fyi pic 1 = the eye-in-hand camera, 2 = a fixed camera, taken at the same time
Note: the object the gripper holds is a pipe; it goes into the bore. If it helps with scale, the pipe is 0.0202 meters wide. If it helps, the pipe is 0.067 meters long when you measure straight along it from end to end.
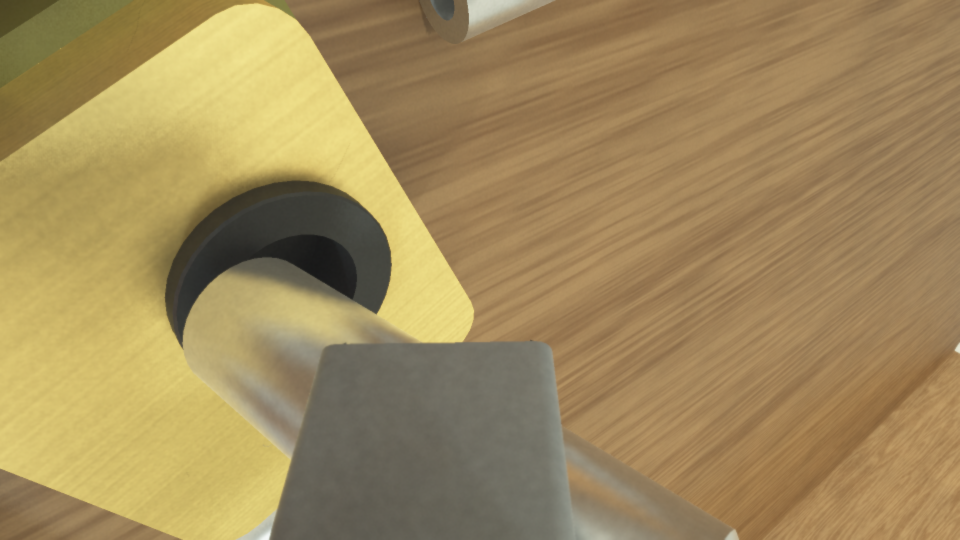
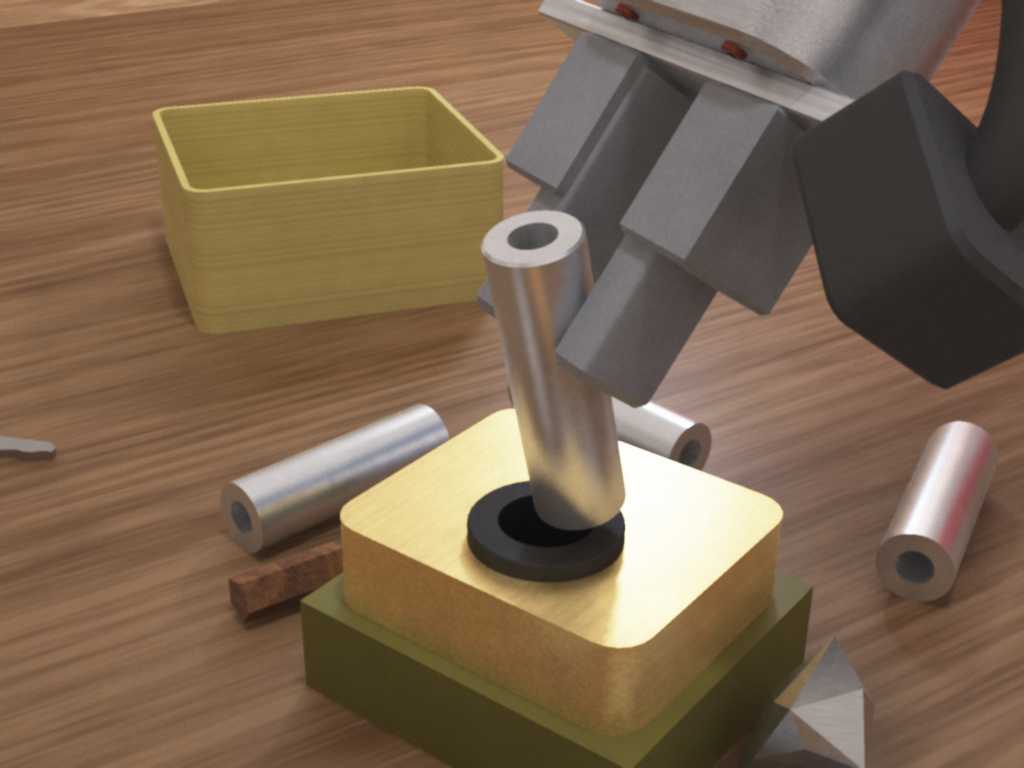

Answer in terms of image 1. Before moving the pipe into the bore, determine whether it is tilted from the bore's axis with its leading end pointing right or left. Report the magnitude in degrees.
Left, 13°
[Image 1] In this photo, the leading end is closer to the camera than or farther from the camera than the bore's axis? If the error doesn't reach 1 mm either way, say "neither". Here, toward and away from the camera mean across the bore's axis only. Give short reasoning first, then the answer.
Image 1: leading end at [252, 323], bore at [294, 295]
Image 2: leading end at [580, 498], bore at [546, 519]
Let g be the gap along the axis, d the offset away from image 1's camera, and s the offset to the right in image 1
s ≈ -7.2 mm
In image 1 it looks -0.3 mm out along the axis: 0.64 g + 0.76 d + 0.04 s = -0.3
In image 2 it looks 7.3 mm across the axis (right is positive): -0.72 d - 0.69 s = 7.3
Solving: g = 3.8 mm, d = -3.2 mm
Answer: Closer
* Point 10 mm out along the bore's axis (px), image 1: [322, 331]
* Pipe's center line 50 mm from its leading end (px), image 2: [545, 308]
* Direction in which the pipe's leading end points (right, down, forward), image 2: [0.16, 0.80, 0.58]
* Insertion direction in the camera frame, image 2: [-0.01, 0.89, 0.46]
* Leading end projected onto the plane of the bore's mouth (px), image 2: [579, 513]
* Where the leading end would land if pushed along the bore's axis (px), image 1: [243, 308]
